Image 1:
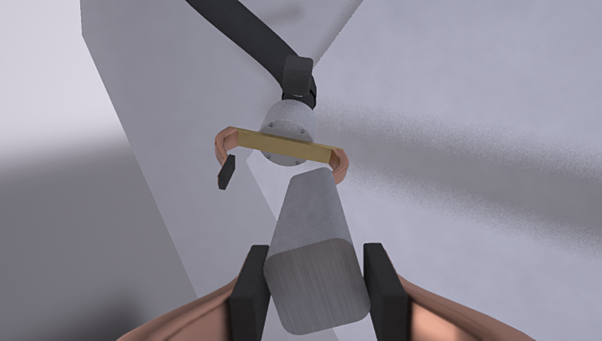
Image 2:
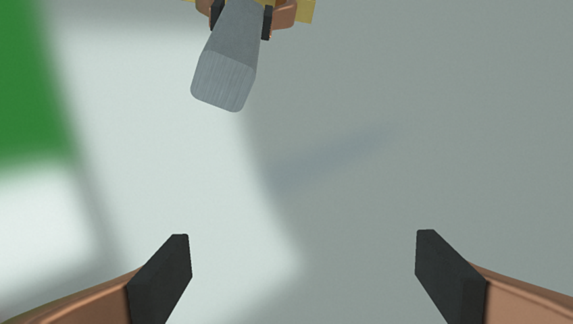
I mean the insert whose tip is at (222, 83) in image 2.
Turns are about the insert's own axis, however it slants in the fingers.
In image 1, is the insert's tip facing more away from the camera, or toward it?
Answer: away

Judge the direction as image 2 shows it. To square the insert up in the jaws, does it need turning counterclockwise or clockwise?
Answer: counterclockwise
